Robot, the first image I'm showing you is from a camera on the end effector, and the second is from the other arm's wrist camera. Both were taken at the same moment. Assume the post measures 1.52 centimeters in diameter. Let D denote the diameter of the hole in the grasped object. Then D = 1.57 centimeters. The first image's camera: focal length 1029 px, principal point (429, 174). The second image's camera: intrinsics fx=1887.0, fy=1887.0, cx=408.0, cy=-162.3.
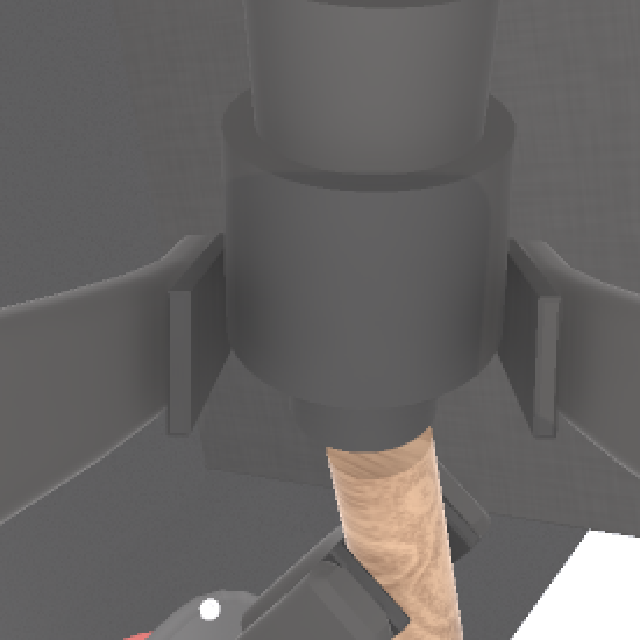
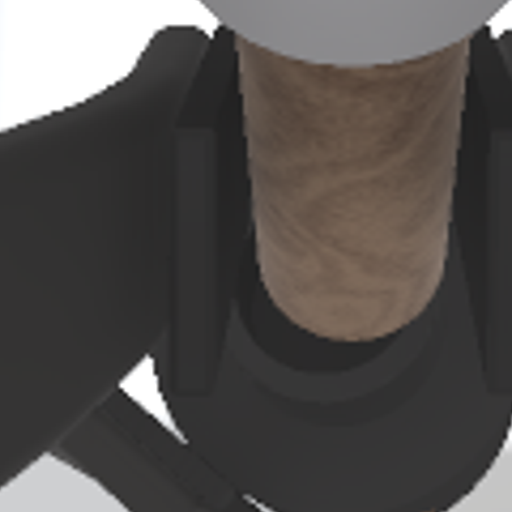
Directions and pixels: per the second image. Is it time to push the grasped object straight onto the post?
Not yet. Tilt the grasped object's tail end 5° left and 9° to the near side, pivoting on its leading end. Move the grasped object 2 mm right and 1 mm to the near side. Then slide it straight on.
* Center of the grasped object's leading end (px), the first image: (364, 401)
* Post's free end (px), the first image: (379, 440)
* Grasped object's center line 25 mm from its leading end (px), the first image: (367, 247)
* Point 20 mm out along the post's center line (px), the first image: (358, 325)
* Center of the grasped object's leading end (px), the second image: (325, 280)
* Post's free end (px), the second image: (351, 249)
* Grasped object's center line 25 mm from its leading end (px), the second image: (348, 336)
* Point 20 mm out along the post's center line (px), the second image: (351, 333)
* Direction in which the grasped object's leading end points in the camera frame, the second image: [-0.05, -0.43, -0.90]
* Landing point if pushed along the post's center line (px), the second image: (324, 240)
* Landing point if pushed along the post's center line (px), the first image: (373, 452)
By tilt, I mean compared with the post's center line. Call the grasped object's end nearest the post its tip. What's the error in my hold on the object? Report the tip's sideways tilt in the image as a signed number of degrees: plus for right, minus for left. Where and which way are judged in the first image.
-9°
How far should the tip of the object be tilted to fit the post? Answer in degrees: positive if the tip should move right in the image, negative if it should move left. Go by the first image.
+9°
